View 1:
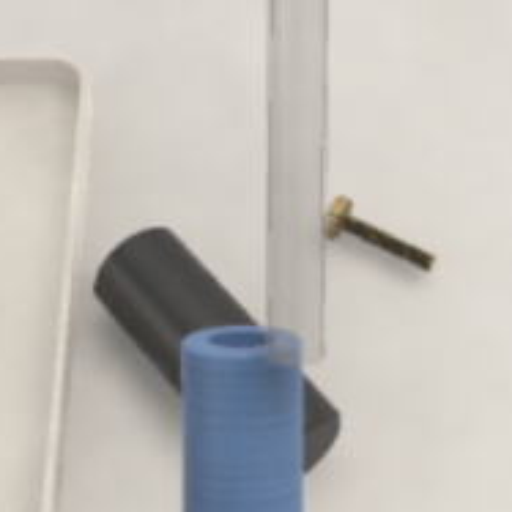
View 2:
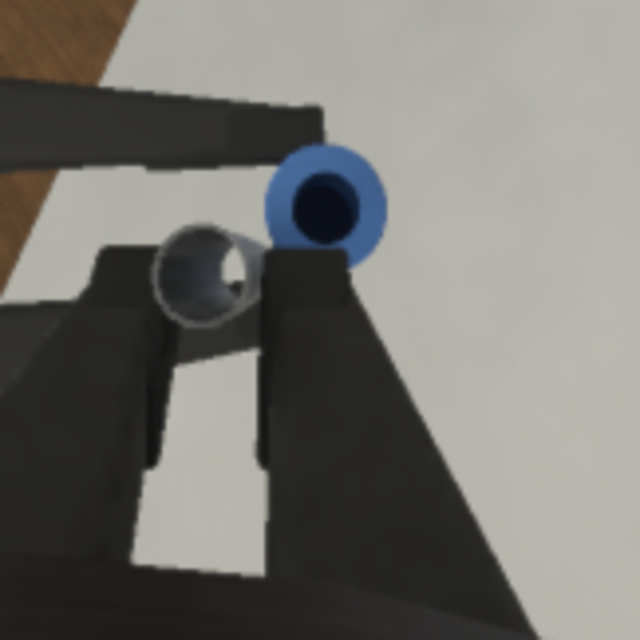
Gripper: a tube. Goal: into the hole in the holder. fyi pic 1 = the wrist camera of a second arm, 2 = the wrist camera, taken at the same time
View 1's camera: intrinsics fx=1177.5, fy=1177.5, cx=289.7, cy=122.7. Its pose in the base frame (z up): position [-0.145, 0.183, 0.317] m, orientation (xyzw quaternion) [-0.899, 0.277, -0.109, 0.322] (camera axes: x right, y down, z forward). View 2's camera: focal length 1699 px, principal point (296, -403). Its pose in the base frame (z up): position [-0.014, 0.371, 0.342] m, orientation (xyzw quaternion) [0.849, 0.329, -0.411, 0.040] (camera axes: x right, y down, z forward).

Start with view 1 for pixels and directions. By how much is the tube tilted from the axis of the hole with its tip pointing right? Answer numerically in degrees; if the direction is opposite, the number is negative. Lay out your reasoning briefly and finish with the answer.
Tip at (295, 357)
30 mm back along its center line: (297, 99)
If it were straight, that would be at (294, 99)
The difference has a component of 3.1 px right
At about 8.75 px/mm, that's 3.1 / 8.75 = 0.4 mm
Its rear end leans asin(0.4 / 30) = 1° that way, so its tip points left
Final answer: -1

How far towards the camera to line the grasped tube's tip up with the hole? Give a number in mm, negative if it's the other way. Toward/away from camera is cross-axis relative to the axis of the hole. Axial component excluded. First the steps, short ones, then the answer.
Tip at (295, 357), hole at (242, 339)
Gap along the axis ≈ 0.2 mm
Pushed straight in, it lands at (295, 359)
Its miss has a component of 21.0 px towards the camera
Scale that way ≈ 2.1 px/mm
Offset = 21.0 / 2.1 = 10.0 mm
Final answer: -10.0
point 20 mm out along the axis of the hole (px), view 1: (241, 179)
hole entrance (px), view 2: (325, 208)
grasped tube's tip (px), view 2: (247, 270)
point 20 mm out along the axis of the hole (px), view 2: (329, 200)
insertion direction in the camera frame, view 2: [0.00, 0.38, 0.93]
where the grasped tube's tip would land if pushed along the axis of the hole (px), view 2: (247, 270)

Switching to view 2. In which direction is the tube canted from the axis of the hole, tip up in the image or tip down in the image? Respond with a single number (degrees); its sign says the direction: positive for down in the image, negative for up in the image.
-1
